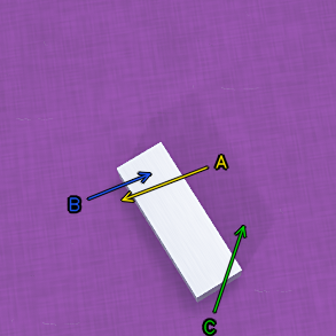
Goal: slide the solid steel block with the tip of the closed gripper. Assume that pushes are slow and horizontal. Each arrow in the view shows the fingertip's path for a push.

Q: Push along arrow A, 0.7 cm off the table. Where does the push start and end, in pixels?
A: From [207, 167] to [122, 199]

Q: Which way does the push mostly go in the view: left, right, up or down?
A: left

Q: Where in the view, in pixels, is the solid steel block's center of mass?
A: [179, 222]

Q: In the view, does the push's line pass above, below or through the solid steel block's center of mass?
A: Above it

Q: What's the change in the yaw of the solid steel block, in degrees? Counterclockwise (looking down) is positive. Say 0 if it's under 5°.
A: 43
